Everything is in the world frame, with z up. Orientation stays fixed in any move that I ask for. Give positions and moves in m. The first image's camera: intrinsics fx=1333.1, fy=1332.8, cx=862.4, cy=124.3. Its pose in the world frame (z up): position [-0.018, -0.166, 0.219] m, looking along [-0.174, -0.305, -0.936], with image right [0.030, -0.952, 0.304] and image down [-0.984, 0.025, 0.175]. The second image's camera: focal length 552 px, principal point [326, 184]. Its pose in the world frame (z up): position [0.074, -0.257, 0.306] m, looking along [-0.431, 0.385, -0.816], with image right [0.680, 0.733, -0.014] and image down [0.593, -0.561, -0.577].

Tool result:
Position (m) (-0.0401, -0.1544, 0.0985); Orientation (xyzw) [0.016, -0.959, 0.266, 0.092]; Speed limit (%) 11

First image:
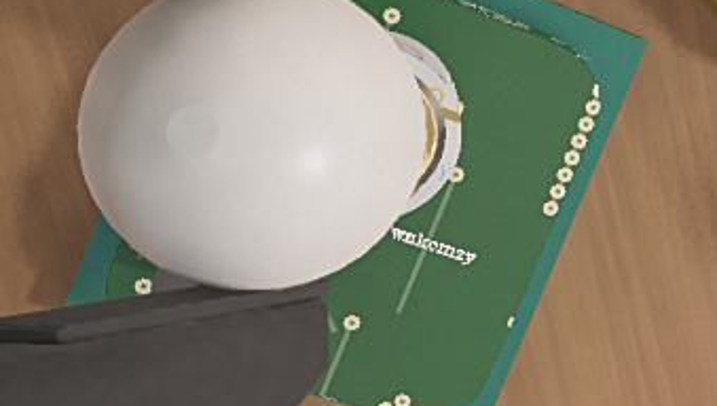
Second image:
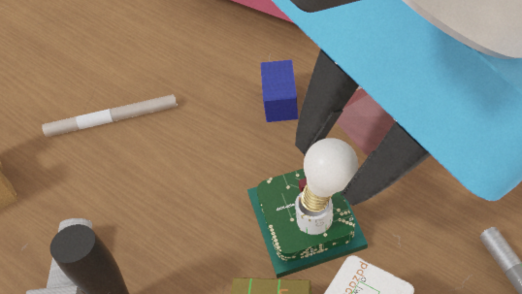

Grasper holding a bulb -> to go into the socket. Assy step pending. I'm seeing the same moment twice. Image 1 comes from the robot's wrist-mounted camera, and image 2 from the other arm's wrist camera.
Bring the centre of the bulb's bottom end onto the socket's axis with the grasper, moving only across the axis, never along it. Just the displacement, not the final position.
(-0.0007, 0.0005, 0.0000)
